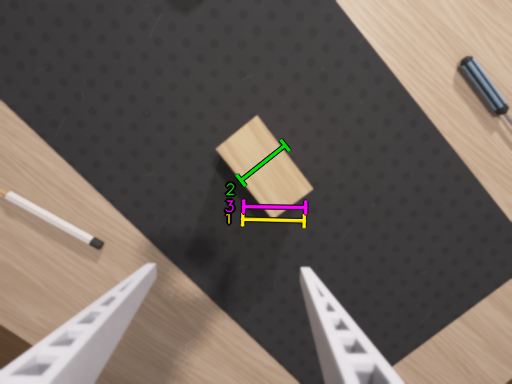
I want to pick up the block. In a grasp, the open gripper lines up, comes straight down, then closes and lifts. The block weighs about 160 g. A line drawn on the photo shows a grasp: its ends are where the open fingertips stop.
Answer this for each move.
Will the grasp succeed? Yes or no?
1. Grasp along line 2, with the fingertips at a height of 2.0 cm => Yes
